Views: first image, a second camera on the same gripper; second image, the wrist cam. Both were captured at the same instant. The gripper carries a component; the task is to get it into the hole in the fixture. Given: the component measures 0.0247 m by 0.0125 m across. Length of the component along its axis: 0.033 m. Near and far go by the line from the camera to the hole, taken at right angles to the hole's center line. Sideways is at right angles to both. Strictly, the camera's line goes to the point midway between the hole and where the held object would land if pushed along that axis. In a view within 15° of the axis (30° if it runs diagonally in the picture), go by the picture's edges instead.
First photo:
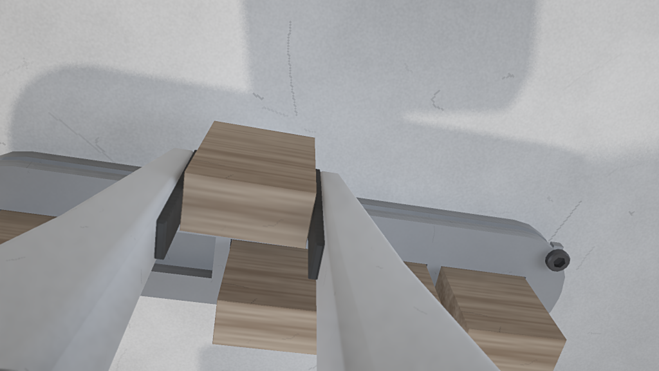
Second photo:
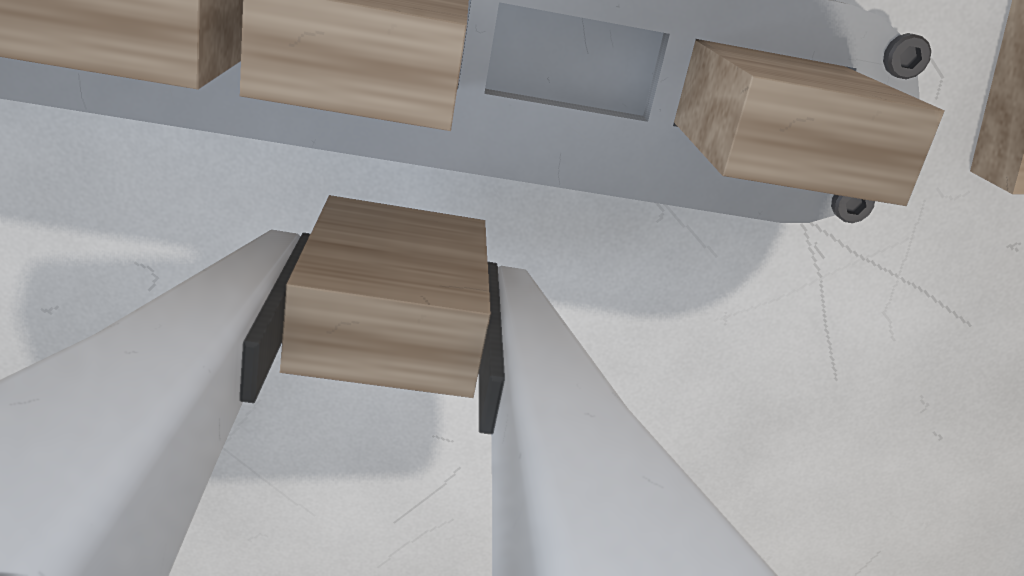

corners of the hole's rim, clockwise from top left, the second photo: (499, 2), (669, 33), (648, 121), (484, 93)
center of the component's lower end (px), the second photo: (403, 243)
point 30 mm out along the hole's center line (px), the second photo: (605, 110)
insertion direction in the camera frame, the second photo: [-0.05, -0.42, 0.91]
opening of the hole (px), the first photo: (166, 252)
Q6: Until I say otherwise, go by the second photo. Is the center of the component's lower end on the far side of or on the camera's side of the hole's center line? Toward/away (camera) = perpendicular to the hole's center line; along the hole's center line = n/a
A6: far side
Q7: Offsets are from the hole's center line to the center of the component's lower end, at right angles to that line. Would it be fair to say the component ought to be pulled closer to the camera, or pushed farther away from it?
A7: pulled
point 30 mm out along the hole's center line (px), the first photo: (132, 324)
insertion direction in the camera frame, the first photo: [-0.05, -0.40, 0.91]
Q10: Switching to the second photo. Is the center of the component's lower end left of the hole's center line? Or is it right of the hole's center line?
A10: left
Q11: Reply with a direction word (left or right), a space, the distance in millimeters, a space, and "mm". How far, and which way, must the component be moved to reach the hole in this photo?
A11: right 27.8 mm
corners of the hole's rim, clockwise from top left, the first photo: (117, 224), (215, 237), (211, 278), (116, 267)
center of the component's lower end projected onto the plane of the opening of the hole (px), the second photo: (403, 242)
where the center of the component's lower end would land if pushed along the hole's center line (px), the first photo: (261, 152)
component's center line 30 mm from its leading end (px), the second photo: (386, 332)
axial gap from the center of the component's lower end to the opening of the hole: 0.3 mm
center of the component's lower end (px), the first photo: (261, 152)
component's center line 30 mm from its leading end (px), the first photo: (248, 205)
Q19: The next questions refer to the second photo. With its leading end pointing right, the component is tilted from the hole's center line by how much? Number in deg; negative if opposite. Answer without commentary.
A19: -0.5
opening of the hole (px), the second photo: (576, 64)
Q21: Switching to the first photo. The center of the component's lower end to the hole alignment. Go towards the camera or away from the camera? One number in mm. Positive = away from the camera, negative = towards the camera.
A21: 36.5
